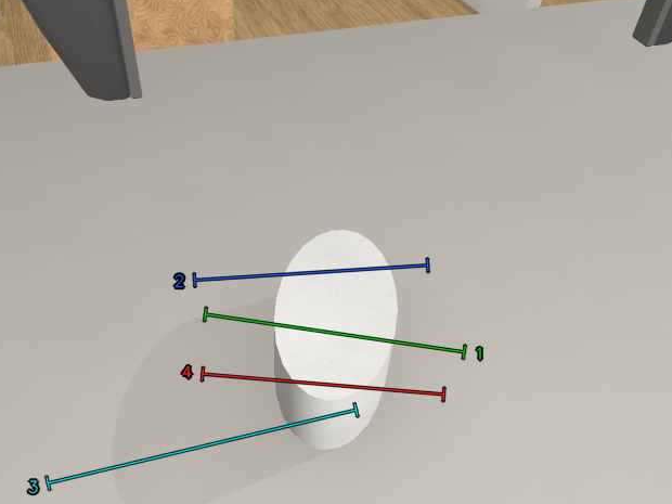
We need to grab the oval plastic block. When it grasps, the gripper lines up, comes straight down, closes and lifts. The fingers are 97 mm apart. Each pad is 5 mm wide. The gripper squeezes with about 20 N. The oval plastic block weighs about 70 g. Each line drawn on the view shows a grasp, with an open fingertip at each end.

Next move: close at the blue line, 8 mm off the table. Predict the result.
It slips out as the fingers close.
